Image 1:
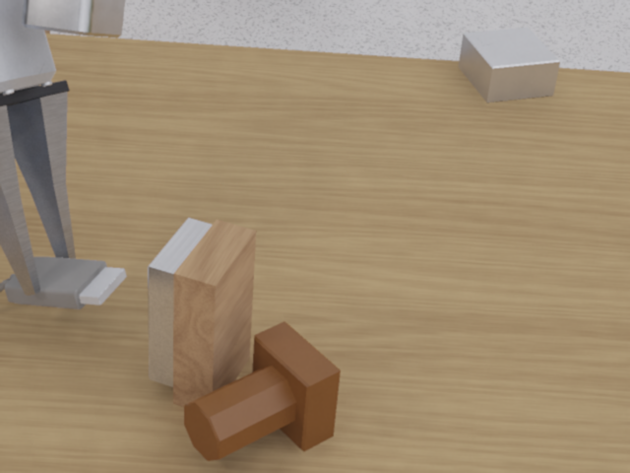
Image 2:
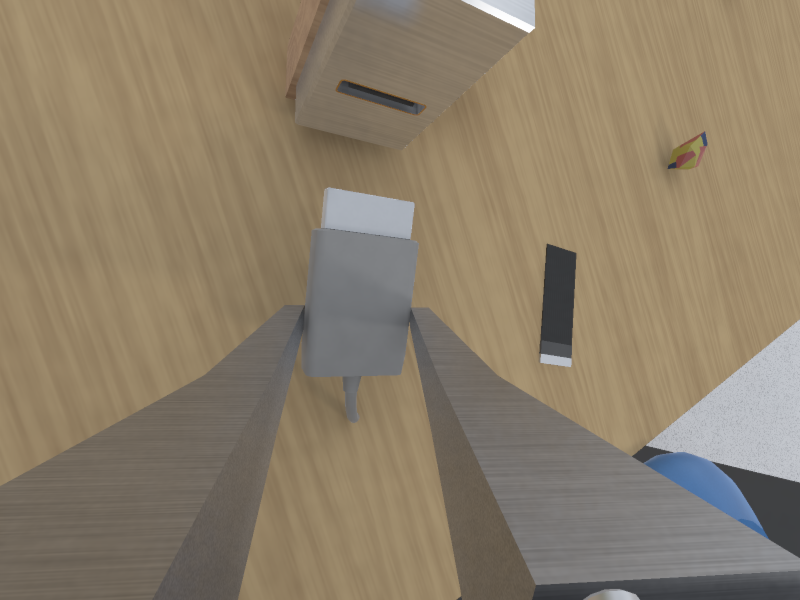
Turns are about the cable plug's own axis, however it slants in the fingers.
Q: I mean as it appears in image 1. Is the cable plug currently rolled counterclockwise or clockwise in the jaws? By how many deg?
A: Counterclockwise, 18°
